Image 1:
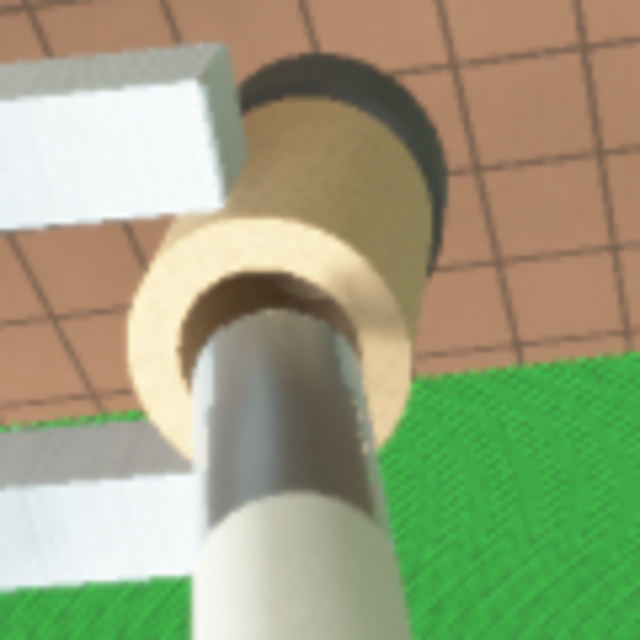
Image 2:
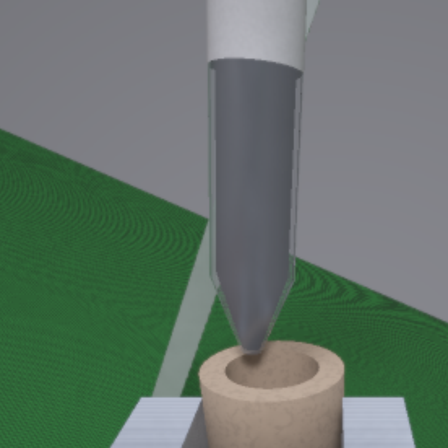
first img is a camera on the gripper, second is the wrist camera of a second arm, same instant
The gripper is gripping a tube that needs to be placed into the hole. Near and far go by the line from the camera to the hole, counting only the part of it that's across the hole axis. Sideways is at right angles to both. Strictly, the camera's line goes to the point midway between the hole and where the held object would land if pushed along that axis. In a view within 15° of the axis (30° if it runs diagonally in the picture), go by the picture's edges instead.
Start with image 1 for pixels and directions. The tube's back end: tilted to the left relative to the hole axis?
No

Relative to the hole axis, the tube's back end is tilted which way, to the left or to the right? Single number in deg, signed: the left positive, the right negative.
-9.4

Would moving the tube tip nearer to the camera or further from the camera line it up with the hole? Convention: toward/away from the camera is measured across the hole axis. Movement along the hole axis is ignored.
Further

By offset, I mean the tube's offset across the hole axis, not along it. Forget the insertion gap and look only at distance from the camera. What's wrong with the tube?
Too close to the camera.

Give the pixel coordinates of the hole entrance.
(270, 359)

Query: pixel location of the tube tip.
(273, 328)

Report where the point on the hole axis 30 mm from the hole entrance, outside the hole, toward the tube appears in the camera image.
(234, 470)

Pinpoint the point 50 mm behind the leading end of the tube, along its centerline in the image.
(295, 554)

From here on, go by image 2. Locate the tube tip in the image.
(251, 351)

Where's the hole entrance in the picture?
(272, 367)

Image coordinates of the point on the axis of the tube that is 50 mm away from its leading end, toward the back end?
(255, 100)

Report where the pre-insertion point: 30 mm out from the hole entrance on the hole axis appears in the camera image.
(264, 230)

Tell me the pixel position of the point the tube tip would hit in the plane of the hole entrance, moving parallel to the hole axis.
(252, 364)

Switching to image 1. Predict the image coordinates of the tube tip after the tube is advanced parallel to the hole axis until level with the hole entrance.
(276, 317)

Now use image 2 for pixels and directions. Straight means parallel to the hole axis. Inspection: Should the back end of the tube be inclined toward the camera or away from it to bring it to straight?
The back end should be inclined 7.9° toward the camera.

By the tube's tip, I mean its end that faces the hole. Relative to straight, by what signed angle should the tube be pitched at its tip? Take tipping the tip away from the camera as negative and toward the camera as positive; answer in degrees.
-7.9°
